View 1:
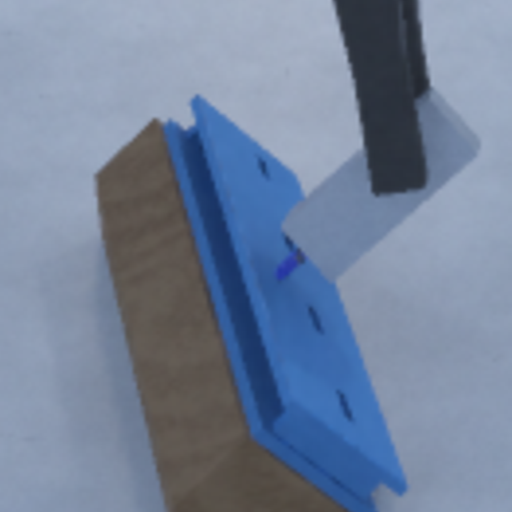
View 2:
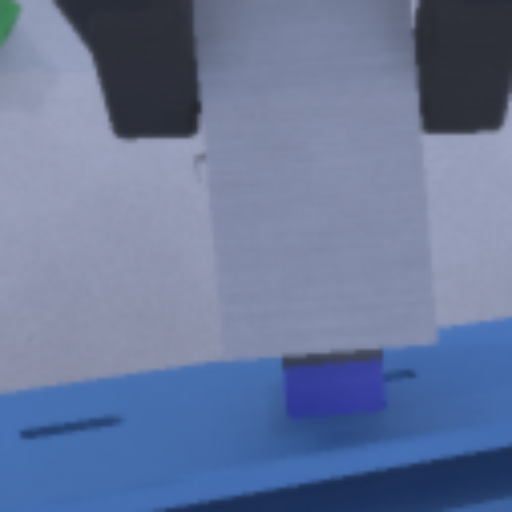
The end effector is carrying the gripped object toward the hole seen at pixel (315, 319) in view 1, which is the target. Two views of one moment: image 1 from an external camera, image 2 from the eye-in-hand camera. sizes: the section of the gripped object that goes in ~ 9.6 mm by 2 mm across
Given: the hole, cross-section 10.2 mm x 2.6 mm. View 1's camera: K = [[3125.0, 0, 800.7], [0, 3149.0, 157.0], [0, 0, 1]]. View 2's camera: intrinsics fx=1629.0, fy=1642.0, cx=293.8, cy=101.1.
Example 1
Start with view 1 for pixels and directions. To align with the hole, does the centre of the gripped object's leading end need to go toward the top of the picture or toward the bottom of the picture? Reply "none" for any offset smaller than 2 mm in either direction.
down
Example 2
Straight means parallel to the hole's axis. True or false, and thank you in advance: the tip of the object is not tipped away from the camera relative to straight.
True
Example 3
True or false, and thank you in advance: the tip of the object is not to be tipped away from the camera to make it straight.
False
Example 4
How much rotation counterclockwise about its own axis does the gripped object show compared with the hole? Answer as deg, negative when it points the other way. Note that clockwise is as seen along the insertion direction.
-23
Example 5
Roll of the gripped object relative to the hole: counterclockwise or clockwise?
clockwise
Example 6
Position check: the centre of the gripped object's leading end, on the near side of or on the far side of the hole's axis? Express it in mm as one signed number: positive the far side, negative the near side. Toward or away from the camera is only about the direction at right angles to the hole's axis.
2.7
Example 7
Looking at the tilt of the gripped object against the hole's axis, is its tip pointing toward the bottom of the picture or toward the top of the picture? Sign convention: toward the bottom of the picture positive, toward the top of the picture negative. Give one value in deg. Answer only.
-3
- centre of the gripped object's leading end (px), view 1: (279, 273)
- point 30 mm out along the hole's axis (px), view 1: (428, 211)
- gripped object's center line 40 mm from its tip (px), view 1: (437, 135)
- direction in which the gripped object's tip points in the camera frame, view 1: [-0.76, 0.65, 0.03]
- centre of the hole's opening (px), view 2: (369, 379)
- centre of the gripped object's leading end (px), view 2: (336, 412)
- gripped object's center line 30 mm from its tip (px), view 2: (310, 101)
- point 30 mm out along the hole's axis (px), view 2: (366, 89)
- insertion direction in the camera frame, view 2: [0.02, 0.99, 0.16]
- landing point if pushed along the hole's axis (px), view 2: (336, 416)
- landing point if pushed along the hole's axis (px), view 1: (277, 275)
